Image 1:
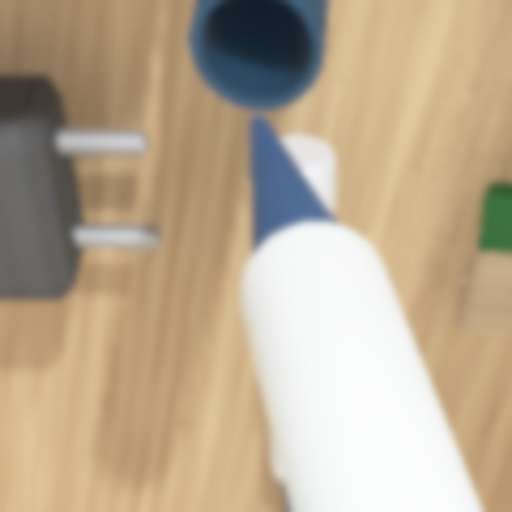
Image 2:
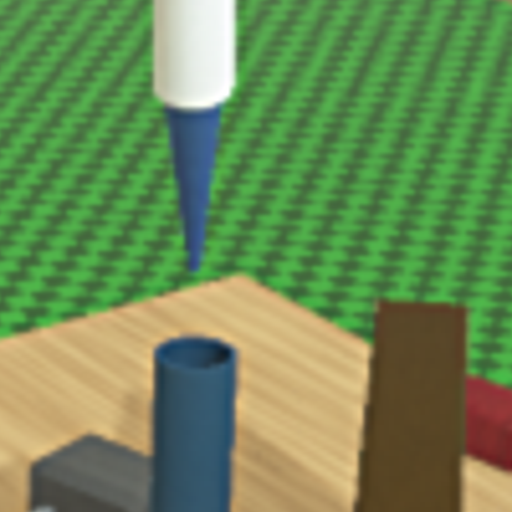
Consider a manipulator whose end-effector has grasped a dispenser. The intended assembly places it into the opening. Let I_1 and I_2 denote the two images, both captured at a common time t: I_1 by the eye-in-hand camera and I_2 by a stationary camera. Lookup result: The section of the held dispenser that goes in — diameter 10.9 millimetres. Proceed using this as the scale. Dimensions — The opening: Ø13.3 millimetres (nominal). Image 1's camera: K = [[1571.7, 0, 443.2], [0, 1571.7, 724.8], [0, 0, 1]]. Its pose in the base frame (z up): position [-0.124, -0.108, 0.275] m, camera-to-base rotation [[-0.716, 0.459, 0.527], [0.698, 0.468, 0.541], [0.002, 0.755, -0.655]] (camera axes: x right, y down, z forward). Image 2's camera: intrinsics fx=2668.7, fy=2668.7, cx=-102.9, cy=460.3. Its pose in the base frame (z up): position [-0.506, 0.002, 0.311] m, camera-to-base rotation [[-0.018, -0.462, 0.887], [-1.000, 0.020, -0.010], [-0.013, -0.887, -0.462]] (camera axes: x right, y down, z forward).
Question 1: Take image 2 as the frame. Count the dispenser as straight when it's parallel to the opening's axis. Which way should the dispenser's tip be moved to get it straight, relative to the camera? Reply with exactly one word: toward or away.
toward
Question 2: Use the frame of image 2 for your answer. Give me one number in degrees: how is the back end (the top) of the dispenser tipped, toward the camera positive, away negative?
+13°
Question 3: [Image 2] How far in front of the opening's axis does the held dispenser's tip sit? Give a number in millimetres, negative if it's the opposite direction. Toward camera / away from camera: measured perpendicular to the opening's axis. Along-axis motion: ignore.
+1.1
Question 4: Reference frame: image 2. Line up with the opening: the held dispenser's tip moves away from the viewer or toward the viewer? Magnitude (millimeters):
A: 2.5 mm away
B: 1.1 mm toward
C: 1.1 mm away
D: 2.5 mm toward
C
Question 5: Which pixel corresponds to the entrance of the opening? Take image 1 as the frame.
(257, 46)
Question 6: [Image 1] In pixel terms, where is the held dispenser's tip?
(259, 124)
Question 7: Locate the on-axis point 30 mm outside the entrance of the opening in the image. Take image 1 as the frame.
(235, 180)
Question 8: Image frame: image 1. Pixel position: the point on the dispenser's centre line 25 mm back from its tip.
(290, 222)
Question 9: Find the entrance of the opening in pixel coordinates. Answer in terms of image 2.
(196, 353)
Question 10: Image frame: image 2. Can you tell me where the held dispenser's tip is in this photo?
(194, 269)
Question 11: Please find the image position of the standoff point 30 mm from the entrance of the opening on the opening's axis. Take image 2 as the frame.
(202, 206)
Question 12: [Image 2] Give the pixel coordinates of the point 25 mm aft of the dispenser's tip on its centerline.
(193, 158)
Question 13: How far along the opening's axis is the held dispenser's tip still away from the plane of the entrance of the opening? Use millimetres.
17.9 mm
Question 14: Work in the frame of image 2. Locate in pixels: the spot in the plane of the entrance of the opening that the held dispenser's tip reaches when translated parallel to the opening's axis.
(190, 355)
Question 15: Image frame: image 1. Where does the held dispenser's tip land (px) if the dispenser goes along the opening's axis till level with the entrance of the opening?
(270, 48)
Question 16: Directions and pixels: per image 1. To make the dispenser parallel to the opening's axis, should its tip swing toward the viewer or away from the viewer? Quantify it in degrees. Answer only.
toward, 9°
